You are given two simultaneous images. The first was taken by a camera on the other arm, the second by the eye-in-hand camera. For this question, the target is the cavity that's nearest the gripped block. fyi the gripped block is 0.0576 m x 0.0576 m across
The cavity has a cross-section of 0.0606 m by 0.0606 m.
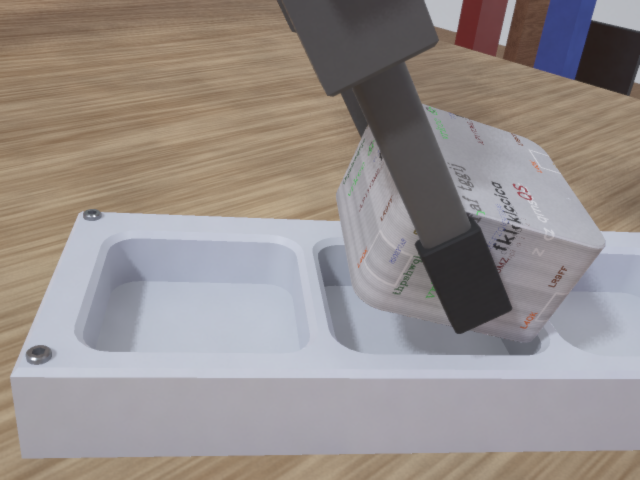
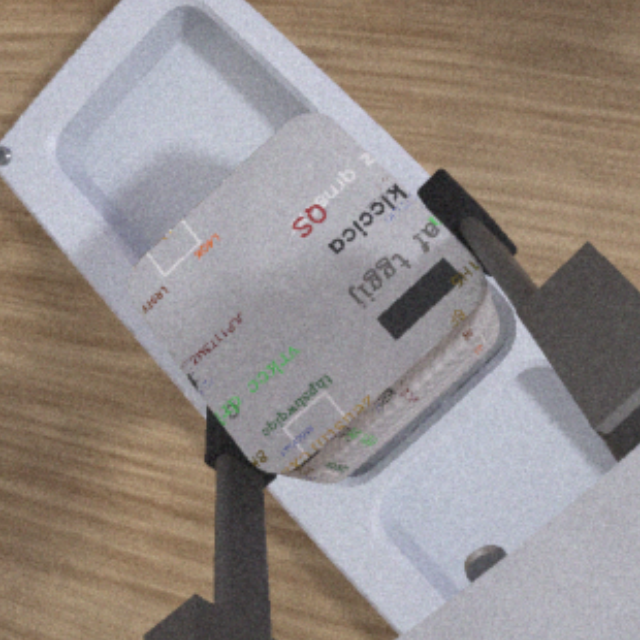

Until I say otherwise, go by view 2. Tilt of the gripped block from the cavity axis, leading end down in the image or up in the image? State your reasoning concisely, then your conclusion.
Leading end at (340, 324)
30 mm back along its center line: (302, 289)
If it were straight, that would be at (310, 330)
The difference has a component of 40.7 px up in the image
At about 4.95 px/mm, that's 40.7 / 4.95 = 8.2 mm
Its tail end leans asin(8.2 / 30) = 16° that way, so its leading end points down in the image
Answer: Down

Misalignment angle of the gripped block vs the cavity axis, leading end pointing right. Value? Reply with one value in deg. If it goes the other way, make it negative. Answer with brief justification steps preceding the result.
Leading end at (340, 324)
30 mm back along its center line: (302, 289)
If it were straight, that would be at (310, 330)
The difference has a component of 9.9 px left
At about 4.79 px/mm, that's 9.9 / 4.79 = 2.1 mm
Its tail end leans asin(2.1 / 30) = 4° that way, so its leading end points right
Answer: 4
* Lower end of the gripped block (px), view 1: (429, 261)
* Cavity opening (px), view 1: (422, 289)
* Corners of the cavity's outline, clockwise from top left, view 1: (315, 239), (483, 244), (553, 351), (340, 349)
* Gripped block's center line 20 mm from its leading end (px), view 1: (460, 209)
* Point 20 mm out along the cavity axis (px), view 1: (433, 233)
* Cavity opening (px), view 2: (350, 324)
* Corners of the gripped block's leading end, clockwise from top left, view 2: (186, 321), (353, 166), (513, 328), (323, 497)
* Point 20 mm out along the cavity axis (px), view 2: (333, 328)
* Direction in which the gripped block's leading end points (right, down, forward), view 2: [0.37, 0.26, 0.89]
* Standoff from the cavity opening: 10.3 mm
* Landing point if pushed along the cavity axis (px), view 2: (349, 323)
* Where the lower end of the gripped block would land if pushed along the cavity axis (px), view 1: (423, 289)
